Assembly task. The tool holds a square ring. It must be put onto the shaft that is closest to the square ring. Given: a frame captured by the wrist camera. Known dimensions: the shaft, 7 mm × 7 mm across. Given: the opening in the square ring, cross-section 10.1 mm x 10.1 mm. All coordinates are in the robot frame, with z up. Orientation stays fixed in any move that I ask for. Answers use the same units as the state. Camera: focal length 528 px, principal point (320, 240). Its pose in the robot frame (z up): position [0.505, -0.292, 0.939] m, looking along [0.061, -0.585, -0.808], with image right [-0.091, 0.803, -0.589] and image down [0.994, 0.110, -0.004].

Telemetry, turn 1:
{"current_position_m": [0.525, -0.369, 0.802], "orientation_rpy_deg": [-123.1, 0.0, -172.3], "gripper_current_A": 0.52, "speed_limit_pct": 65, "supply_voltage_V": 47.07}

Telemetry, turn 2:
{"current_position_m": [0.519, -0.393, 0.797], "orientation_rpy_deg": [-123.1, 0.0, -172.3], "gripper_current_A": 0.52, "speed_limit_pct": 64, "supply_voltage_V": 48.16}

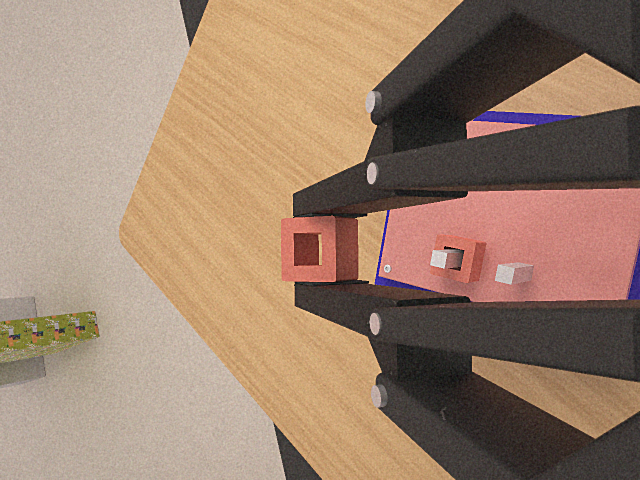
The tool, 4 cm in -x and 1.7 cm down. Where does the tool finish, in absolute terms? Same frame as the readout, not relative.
[0.479, -0.393, 0.780]

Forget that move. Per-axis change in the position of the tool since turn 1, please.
[-0.006, -0.024, -0.005]

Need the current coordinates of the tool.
[0.519, -0.393, 0.797]

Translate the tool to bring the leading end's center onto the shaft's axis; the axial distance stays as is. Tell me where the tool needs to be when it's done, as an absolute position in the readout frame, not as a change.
[0.524, -0.390, 0.797]
